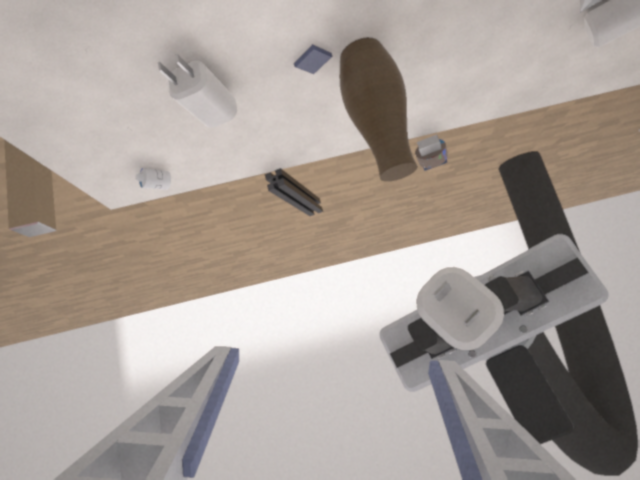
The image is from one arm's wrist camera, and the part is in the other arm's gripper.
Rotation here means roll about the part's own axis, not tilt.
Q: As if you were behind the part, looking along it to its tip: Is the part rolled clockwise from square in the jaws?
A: yes
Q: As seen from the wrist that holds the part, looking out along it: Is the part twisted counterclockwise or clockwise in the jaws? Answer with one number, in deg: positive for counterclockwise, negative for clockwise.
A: -18.8
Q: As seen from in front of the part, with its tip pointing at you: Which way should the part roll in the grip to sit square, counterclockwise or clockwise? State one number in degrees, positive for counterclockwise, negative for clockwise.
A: -18.8
